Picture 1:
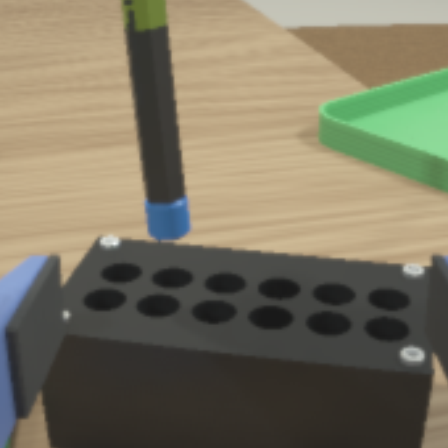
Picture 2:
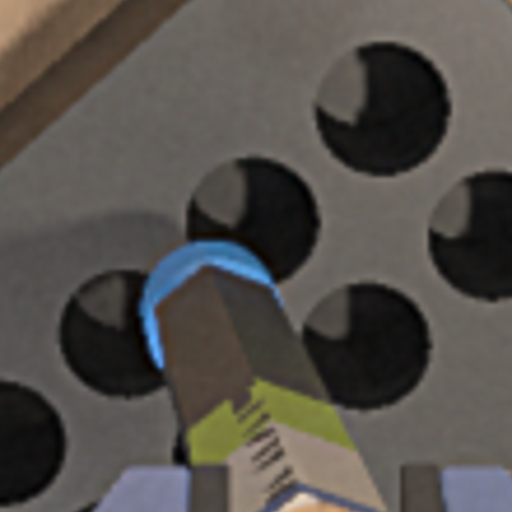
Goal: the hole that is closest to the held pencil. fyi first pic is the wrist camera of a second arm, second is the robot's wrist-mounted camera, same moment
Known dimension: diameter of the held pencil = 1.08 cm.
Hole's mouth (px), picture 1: (158, 305)
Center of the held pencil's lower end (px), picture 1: (169, 233)
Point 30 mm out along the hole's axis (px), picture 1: (153, 202)
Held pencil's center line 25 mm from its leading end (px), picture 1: (158, 140)
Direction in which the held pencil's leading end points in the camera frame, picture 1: [0.07, 0.88, 0.46]
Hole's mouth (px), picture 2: (252, 223)
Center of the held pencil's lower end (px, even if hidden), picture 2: (208, 305)
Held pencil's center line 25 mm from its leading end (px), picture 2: (232, 368)
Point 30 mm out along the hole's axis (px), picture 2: (263, 306)
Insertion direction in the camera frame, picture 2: [-0.04, -0.30, 0.95]
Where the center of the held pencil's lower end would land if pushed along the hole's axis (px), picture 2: (205, 243)
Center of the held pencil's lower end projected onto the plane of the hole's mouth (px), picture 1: (172, 310)
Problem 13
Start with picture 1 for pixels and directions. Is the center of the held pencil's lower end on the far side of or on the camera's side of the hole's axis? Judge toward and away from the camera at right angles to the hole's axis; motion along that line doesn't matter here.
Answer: Camera's side
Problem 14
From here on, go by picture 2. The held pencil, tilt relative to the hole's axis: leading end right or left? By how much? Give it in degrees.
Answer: 3° left
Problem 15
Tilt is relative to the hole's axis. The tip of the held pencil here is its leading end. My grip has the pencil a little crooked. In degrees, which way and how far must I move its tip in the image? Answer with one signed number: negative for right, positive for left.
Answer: -3°
